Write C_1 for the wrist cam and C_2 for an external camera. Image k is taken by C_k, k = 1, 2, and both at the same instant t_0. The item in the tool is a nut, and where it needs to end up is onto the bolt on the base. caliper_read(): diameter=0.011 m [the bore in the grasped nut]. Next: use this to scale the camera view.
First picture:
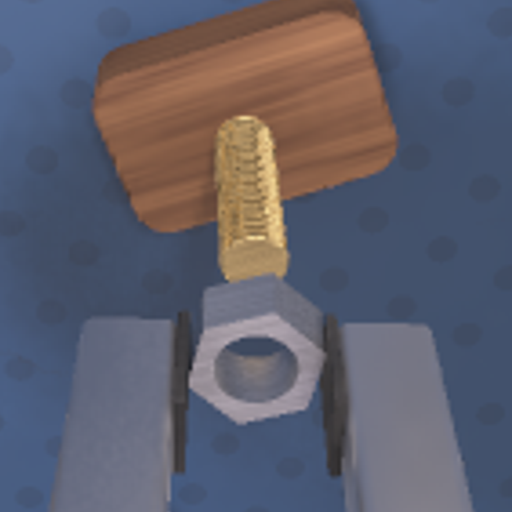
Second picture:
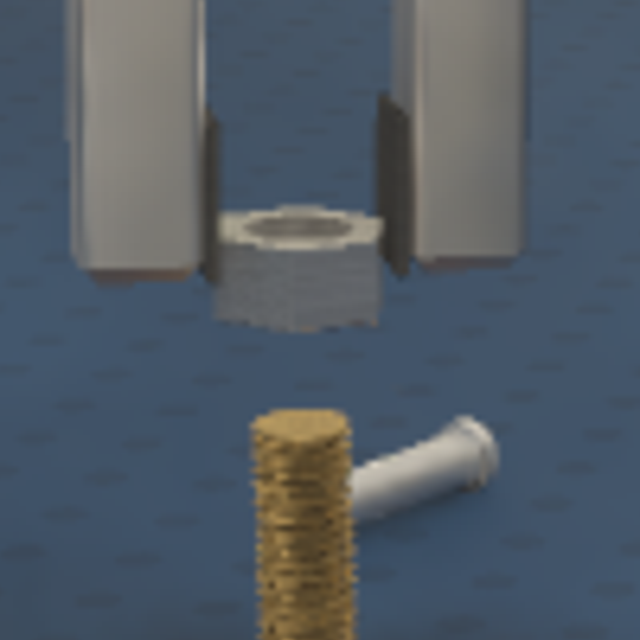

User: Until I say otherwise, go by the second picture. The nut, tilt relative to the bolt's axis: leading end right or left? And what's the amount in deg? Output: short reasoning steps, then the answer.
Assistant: Leading end at (299, 310)
10 mm back along its center line: (299, 213)
If it were straight, that would be at (295, 213)
The difference has a component of 3.5 px right
At about 10.09 px/mm, that's 3.5 / 10.09 = 0.3 mm
Its rear end leans asin(0.3 / 10) = 2° that way, so its leading end points left
So: left, 2 degrees

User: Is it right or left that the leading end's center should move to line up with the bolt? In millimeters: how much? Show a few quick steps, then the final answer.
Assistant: Leading end at (299, 310), bolt at (301, 422)
Gap along the axis ≈ 11.1 mm
Pushed straight on, it lands at (302, 416)
Its miss has a component of 1.6 px right
Scale that way ≈ 9.98 px/mm
Offset = 1.6 / 9.98 = 0.2 mm
So: left, 0.2 mm

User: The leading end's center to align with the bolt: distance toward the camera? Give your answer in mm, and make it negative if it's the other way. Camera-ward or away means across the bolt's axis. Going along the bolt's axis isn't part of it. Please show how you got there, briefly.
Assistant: The second picture: leading end at (299, 310), bolt at (301, 422)
The first picture: leading end at (255, 325), bolt at (254, 265)
Let g be the gap along the axis, d the offset away from the second picture's camera, and s the offset to the right in the second picture
s ≈ 0.2 mm
In the second picture it looks 11.1 mm out along the axis: 0.96 g + 0.3 d = 11.1
In the first picture it looks 7.9 mm out along the axis: 0.59 g + 0.78 d - 0.2 s = 7.9
Solving: g = 11.0 mm, d = 1.9 mm
So: 1.9
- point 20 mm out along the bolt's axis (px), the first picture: (262, 360)
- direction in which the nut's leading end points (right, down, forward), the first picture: [-0.01, -0.41, 0.91]
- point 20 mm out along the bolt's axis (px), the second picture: (294, 229)
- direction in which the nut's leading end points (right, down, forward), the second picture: [-0.02, 0.97, 0.23]
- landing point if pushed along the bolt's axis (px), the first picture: (251, 275)
